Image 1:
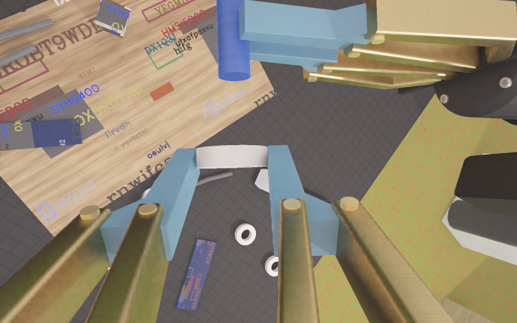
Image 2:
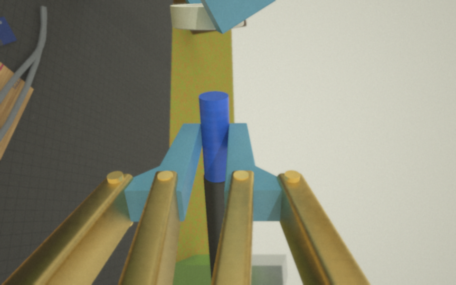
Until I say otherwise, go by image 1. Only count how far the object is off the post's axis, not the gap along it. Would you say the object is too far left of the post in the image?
Yes
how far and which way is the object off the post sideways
1.7 mm left
